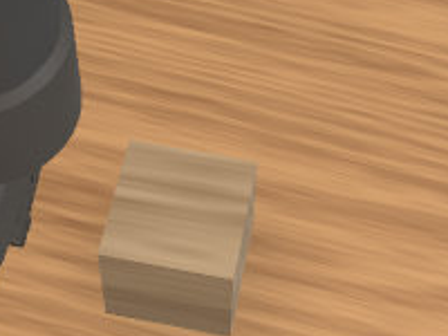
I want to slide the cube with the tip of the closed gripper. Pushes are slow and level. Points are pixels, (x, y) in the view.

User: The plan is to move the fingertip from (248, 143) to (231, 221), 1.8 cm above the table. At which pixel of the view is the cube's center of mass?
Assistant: (180, 239)

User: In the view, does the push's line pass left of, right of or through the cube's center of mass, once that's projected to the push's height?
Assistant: Right of it

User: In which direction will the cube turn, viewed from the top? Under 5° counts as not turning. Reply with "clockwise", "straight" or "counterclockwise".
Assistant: clockwise
